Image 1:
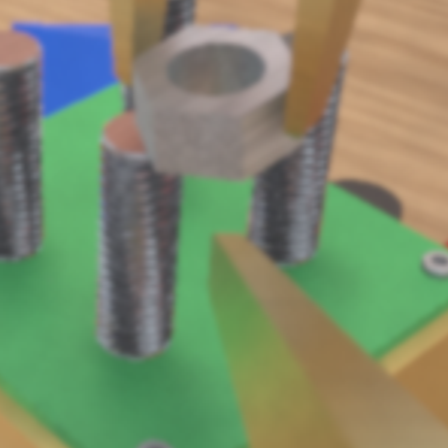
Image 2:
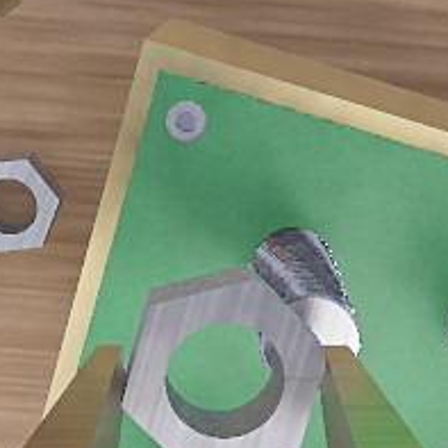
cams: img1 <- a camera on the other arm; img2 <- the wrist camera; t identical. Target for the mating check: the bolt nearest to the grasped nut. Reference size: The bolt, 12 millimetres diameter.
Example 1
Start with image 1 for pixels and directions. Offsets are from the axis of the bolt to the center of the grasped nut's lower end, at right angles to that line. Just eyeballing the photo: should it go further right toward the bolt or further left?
It should go further left.
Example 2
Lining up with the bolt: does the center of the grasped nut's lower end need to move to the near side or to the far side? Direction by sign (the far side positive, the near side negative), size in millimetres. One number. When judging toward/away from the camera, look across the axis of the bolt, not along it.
+4
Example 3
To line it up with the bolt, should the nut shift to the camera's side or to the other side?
the other side
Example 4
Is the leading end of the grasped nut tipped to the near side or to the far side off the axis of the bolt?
far side
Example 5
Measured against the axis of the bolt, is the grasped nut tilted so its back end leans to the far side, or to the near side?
near side
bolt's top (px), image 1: (144, 132)
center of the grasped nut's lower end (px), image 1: (217, 134)
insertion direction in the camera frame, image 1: [0.04, 0.78, 0.62]
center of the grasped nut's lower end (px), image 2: (219, 357)
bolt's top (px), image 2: (310, 344)
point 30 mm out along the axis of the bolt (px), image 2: (335, 445)
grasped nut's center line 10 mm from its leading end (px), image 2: (225, 380)
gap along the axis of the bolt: 3 mm
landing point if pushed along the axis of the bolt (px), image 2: (219, 349)
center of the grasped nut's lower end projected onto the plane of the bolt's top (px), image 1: (215, 152)
